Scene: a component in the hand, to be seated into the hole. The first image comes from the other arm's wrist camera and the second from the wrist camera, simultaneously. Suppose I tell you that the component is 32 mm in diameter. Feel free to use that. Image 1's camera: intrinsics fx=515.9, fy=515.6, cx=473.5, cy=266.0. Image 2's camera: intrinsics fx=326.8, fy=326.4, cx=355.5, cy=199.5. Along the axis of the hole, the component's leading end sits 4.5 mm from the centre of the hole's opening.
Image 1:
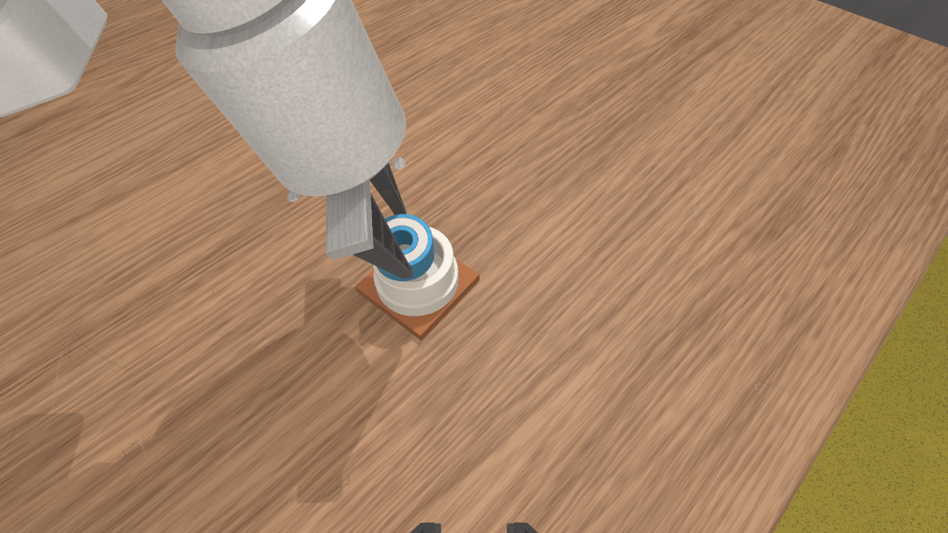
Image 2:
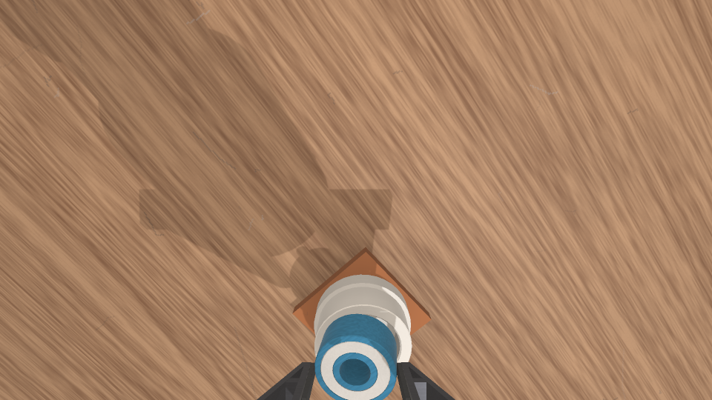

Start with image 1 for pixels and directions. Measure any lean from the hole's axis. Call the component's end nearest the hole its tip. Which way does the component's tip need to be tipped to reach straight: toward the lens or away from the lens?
Toward the lens, by 7°.
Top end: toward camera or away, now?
toward
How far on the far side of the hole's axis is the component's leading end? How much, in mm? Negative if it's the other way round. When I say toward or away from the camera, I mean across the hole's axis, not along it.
-1.5
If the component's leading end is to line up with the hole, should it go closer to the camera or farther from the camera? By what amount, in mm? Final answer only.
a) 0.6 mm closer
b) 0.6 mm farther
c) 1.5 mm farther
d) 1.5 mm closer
c
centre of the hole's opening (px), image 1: (412, 255)
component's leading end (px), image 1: (404, 254)
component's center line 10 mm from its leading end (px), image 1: (402, 244)
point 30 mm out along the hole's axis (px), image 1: (406, 219)
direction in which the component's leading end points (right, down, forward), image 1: [0.00, 0.47, 0.88]
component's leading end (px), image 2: (359, 347)
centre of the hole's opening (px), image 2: (363, 348)
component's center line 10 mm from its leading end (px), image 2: (356, 363)
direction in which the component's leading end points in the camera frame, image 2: [0.12, -0.23, 0.97]
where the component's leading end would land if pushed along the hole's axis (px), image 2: (359, 340)
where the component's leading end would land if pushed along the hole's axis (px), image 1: (405, 259)
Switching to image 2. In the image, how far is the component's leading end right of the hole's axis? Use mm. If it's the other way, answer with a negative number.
-1.7
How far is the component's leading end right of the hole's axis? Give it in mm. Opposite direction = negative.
-1.7
